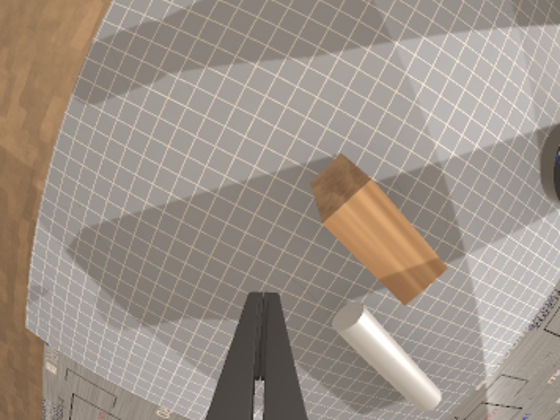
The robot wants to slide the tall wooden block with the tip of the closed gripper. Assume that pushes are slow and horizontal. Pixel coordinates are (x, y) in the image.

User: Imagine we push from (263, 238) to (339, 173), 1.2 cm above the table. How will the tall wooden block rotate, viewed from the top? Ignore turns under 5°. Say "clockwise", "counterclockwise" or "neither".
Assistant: clockwise
